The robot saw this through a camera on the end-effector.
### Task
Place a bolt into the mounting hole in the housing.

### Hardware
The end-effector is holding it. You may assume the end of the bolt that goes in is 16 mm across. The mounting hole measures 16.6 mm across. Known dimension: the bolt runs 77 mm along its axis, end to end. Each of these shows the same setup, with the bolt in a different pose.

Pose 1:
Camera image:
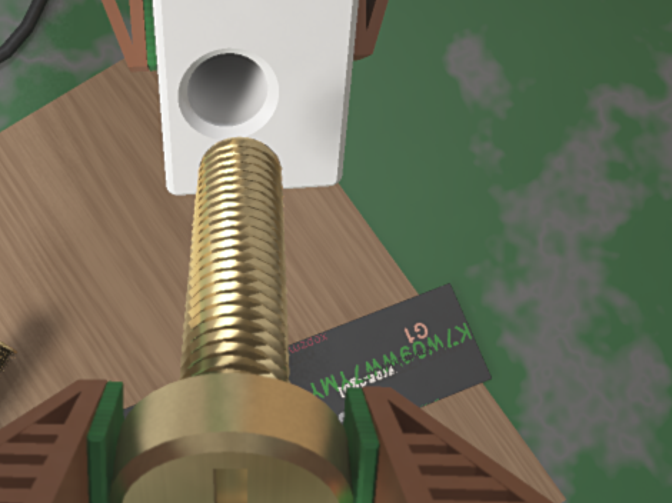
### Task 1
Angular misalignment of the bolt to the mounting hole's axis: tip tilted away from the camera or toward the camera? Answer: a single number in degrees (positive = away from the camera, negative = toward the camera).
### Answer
+1

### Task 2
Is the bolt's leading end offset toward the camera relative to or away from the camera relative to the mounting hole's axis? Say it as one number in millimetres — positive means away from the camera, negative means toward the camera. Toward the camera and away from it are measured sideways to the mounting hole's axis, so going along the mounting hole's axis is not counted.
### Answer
+3.1

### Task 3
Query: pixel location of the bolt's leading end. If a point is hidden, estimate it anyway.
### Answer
(239, 171)

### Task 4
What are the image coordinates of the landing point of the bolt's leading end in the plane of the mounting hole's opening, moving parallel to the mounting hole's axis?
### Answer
(229, 109)

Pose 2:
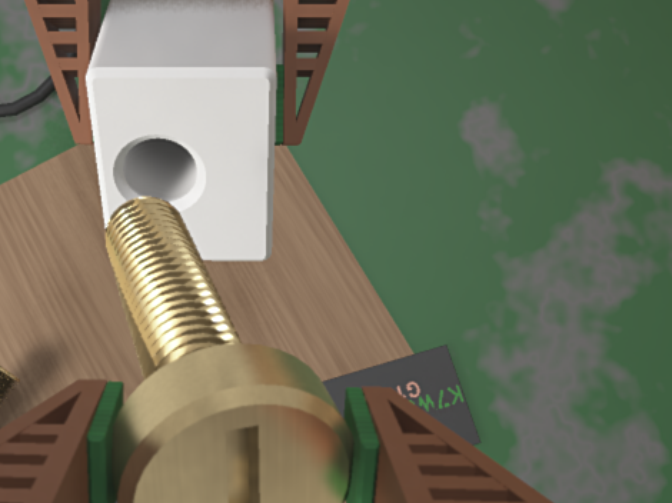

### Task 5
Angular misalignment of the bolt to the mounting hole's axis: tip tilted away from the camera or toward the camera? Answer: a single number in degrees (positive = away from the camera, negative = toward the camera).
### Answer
+13

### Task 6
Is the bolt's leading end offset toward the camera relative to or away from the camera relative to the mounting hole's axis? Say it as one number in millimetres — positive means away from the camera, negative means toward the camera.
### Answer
-4.2

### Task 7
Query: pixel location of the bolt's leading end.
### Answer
(144, 232)

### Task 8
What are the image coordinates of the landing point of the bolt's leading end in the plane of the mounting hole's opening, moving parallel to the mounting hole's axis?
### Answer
(156, 158)

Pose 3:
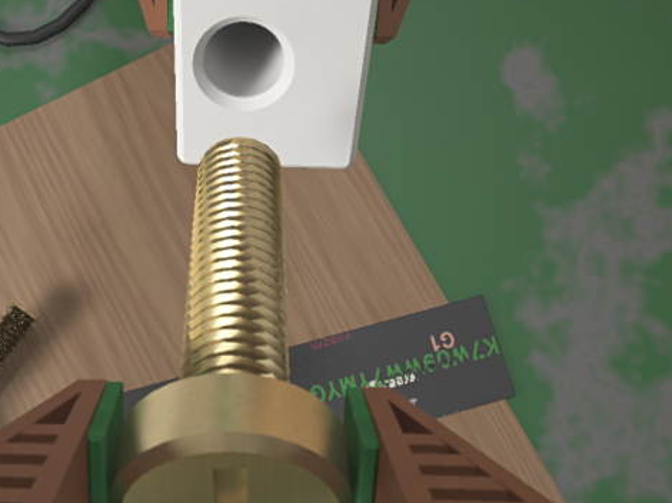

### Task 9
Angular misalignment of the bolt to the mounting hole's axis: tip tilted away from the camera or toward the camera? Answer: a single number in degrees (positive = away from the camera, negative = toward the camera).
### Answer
0

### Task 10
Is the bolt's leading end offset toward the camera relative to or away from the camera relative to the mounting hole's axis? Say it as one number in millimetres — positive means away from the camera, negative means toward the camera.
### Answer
+8.4

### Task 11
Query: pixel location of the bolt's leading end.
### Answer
(239, 171)

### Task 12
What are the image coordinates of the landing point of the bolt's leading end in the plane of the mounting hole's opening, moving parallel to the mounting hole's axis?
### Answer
(241, 103)

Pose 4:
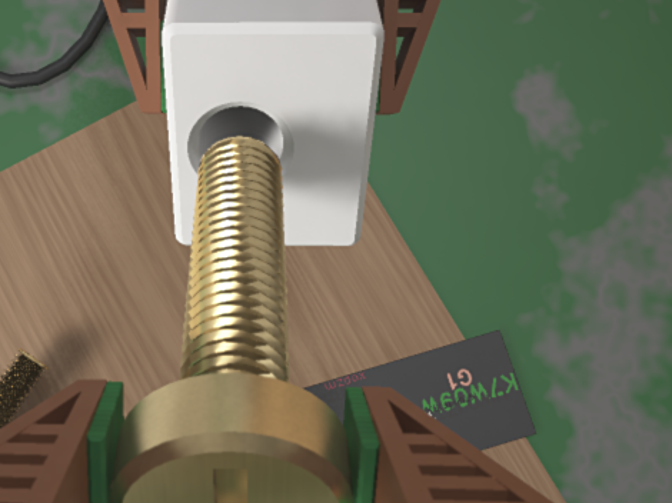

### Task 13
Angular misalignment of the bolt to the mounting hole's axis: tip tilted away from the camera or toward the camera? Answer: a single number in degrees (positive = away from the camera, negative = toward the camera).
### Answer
0

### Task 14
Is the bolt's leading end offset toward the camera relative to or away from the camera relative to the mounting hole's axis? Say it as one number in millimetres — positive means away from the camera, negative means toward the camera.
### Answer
0.0

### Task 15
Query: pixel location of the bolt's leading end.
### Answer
(239, 171)

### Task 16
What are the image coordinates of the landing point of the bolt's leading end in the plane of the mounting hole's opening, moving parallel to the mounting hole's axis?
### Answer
(240, 149)

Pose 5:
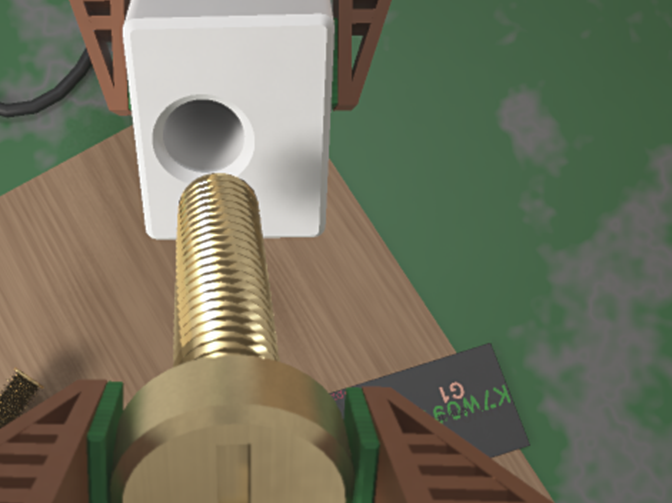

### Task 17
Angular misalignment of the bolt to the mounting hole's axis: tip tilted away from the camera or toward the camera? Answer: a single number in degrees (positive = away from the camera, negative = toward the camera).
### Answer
+5

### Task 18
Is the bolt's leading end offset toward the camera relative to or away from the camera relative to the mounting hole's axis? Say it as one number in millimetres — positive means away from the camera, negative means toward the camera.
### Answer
+6.2

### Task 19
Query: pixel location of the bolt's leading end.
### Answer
(218, 207)

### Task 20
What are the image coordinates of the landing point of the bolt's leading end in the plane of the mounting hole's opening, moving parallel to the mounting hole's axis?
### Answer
(220, 170)

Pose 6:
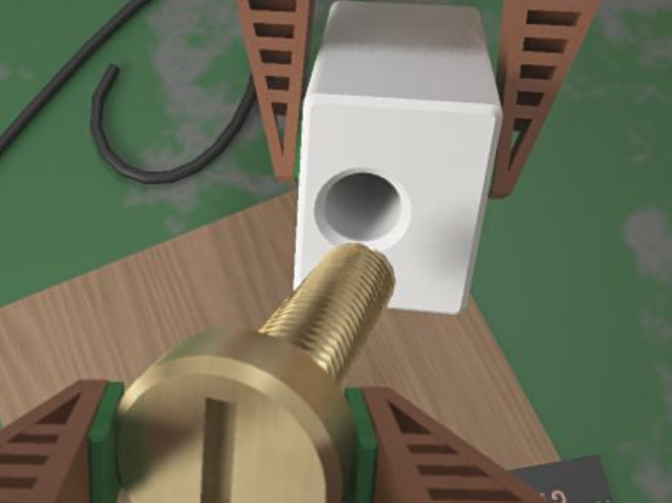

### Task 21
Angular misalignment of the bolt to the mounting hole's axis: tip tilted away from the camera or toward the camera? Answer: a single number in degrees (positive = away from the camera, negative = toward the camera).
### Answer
+12

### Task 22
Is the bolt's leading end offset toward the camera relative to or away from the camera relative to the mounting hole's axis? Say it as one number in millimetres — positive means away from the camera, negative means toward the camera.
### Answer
+4.5

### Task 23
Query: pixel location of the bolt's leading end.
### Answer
(356, 279)

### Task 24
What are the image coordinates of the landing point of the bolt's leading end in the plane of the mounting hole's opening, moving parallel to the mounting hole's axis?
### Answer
(361, 230)

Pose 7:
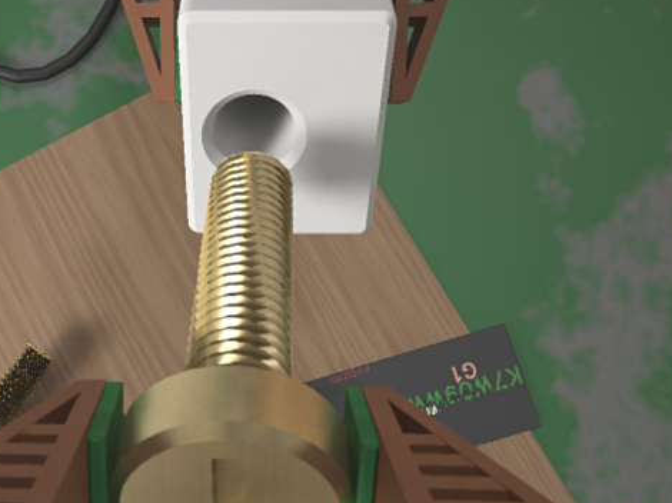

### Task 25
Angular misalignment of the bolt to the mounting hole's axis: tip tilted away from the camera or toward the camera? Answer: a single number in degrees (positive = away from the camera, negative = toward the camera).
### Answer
+3

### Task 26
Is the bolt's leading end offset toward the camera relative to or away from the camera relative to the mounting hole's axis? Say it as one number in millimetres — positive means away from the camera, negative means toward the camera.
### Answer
+3.8

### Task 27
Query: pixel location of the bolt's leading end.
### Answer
(251, 186)

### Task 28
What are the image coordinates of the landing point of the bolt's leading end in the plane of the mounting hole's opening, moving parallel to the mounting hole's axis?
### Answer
(251, 154)

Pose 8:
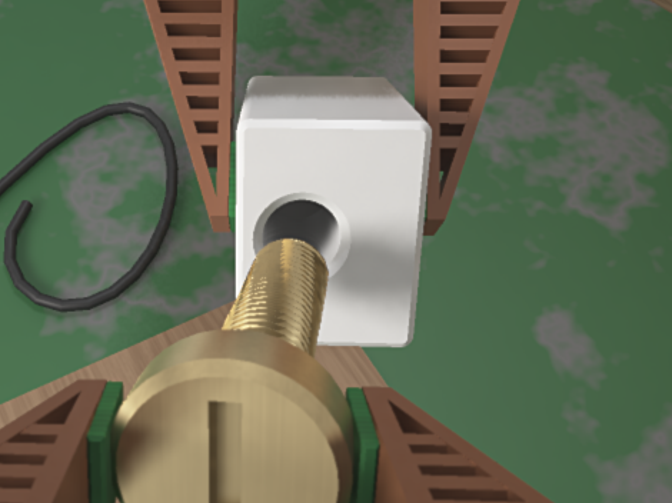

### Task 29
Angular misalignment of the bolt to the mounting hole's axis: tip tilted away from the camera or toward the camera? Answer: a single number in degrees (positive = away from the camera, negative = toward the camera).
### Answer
+1

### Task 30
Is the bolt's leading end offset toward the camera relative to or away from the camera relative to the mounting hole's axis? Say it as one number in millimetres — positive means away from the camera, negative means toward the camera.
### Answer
+3.8

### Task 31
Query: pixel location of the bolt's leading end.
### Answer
(289, 274)

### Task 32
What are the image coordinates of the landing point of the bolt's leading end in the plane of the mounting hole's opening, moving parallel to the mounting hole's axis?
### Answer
(289, 258)
